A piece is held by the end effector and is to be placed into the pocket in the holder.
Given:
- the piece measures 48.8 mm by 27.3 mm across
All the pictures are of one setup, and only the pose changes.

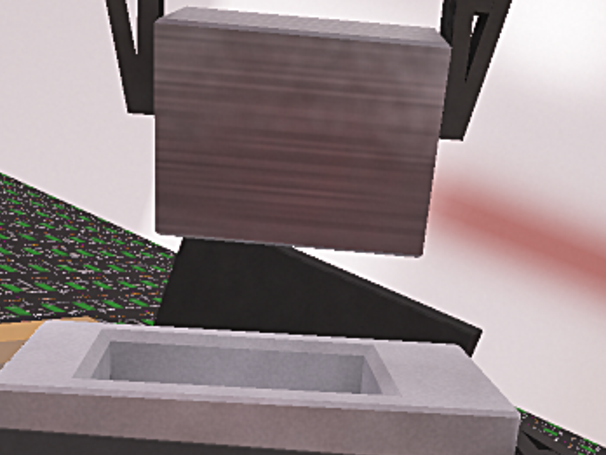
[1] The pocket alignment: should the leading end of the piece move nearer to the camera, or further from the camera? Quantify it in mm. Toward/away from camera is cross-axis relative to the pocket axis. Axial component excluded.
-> 15.4 mm nearer
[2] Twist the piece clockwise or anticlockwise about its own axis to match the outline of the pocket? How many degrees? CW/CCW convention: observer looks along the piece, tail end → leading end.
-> 6° anticlockwise
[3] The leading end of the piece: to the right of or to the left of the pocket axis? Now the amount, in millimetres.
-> 8.4 mm right
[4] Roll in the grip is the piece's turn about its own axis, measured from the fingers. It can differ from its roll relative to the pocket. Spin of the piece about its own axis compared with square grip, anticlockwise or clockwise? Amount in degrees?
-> 12° clockwise
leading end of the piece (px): (293, 225)
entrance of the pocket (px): (239, 359)
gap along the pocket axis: 23.5 mm

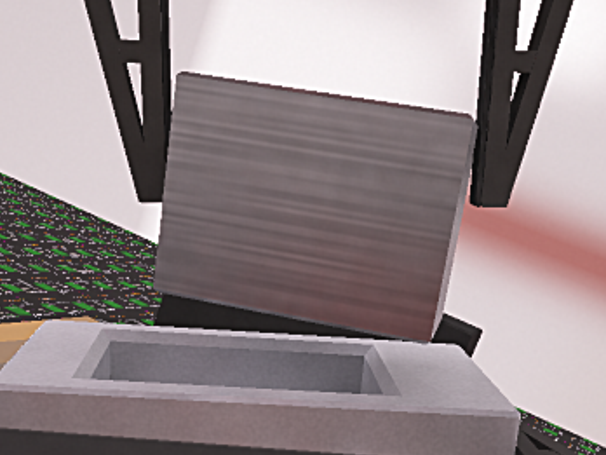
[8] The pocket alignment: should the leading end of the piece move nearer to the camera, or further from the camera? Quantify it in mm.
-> 0.4 mm nearer
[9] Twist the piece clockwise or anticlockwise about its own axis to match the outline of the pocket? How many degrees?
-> 17° anticlockwise
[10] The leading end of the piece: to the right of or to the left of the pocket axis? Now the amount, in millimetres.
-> 11.3 mm right
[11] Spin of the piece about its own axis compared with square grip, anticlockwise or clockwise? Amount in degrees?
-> 17° clockwise
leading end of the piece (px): (305, 307)
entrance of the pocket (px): (239, 359)
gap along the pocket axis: 10.7 mm
